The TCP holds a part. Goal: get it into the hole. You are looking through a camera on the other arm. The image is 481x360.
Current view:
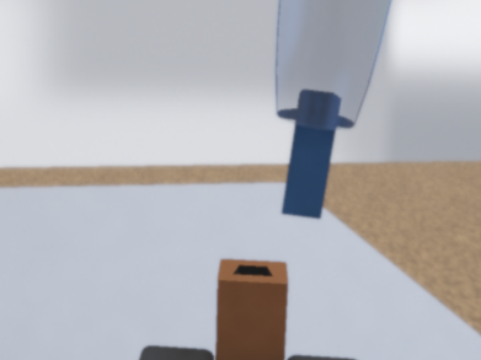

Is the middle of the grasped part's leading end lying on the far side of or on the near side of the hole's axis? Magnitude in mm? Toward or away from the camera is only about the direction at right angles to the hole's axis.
8 mm to the near side
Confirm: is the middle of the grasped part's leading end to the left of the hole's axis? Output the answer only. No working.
no
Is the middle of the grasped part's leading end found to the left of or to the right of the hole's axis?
right
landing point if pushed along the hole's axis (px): (295, 298)
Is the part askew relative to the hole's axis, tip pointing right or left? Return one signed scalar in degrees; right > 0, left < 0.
-6
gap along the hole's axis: 11 mm
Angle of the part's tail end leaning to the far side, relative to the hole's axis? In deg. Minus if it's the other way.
-5
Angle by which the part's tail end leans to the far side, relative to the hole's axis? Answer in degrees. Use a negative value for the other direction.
-5
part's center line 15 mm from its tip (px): (319, 90)
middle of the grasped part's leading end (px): (300, 212)
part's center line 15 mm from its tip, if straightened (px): (306, 87)
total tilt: 7 deg
